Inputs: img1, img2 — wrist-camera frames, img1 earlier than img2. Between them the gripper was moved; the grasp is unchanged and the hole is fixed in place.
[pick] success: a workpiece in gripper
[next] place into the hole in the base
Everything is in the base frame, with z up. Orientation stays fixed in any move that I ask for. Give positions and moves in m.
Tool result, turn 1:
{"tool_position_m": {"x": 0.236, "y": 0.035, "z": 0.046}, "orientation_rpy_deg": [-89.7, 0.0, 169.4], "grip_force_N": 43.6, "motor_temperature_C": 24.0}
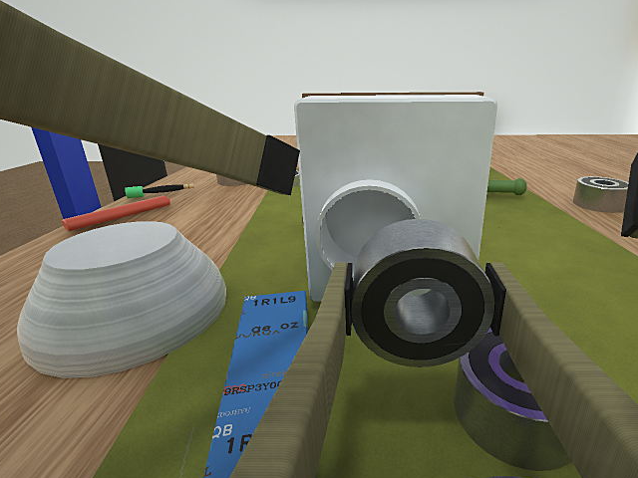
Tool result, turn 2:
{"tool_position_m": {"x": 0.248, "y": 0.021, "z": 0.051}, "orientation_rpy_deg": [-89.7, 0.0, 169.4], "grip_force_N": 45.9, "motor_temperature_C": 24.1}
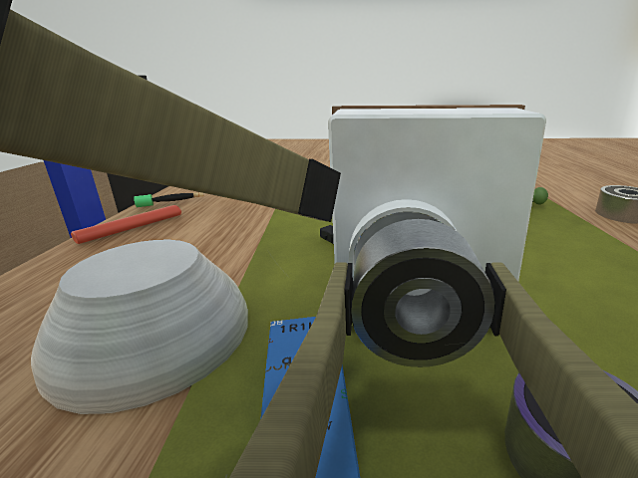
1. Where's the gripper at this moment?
{"x": 0.248, "y": 0.021, "z": 0.051}

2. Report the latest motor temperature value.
24.1 C

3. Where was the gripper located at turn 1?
{"x": 0.236, "y": 0.035, "z": 0.046}
